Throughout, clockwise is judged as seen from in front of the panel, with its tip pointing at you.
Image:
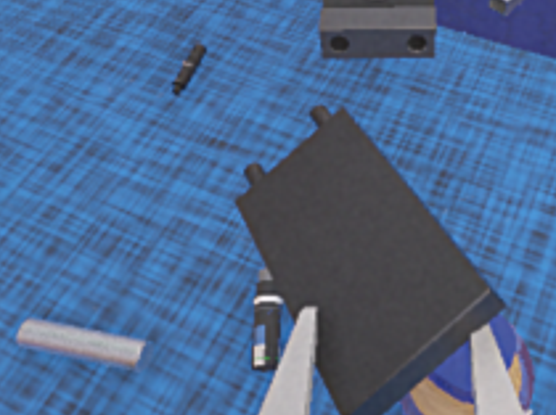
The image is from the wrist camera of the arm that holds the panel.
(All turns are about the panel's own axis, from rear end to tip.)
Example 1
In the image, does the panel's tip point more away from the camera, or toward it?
away

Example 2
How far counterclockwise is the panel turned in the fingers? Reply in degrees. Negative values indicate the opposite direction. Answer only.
-29
